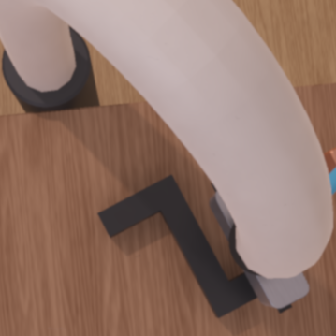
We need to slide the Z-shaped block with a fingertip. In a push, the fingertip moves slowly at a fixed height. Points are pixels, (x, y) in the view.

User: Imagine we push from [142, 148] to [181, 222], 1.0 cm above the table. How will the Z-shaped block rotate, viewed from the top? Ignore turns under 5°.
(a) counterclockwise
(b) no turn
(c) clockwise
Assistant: b
